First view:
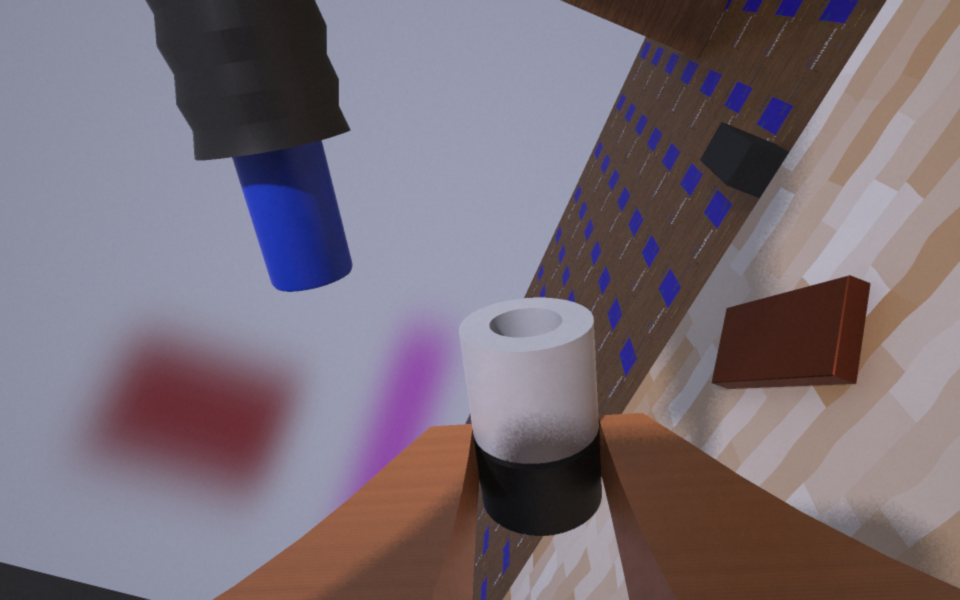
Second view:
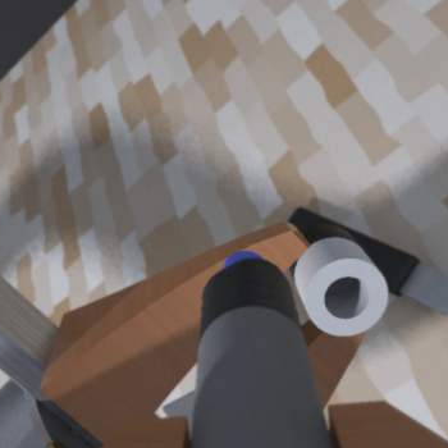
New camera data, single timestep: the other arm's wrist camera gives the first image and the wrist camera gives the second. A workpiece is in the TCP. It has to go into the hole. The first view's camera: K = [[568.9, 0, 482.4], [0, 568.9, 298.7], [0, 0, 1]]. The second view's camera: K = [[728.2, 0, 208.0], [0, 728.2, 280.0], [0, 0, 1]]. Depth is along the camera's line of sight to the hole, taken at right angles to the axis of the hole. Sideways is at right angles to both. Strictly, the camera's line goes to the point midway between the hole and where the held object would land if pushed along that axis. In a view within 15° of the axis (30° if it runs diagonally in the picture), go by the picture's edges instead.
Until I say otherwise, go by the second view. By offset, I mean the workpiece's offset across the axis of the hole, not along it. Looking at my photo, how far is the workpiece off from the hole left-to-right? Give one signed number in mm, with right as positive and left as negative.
-14.0 mm

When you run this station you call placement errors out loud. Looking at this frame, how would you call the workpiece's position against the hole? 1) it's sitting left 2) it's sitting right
1

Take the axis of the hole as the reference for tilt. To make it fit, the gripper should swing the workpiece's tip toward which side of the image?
Left

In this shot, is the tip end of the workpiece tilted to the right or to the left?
It's tilted to the right.

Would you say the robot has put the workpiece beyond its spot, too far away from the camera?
No

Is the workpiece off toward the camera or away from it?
toward
